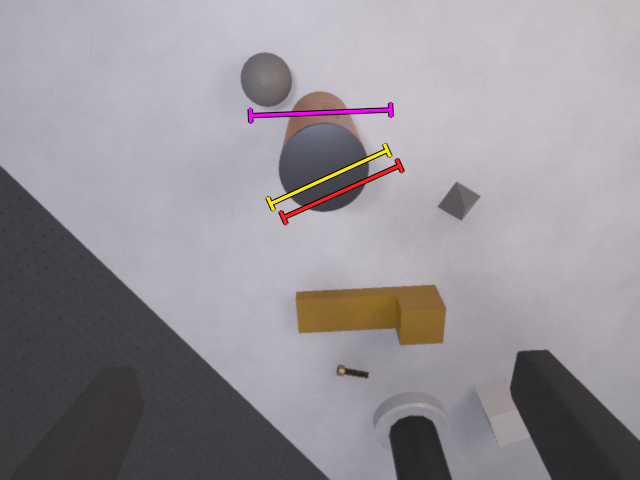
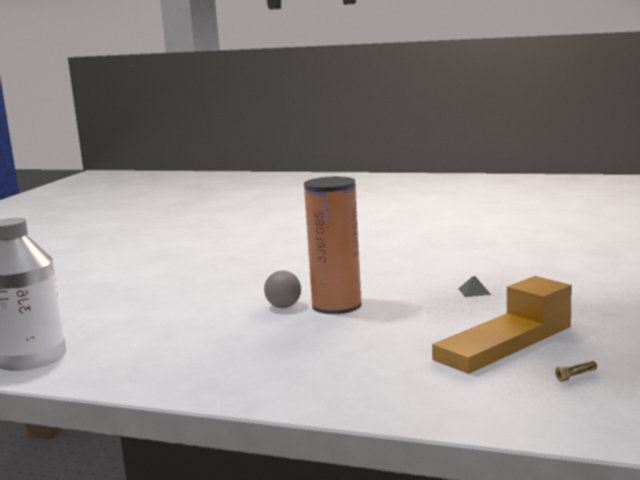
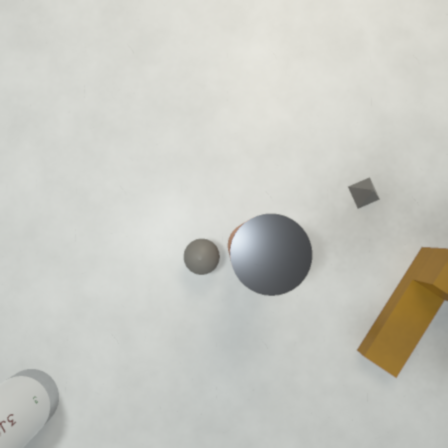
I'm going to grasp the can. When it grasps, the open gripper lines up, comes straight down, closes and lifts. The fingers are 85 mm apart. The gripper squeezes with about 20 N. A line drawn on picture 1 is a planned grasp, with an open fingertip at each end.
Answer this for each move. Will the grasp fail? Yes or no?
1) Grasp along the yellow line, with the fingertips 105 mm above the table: No
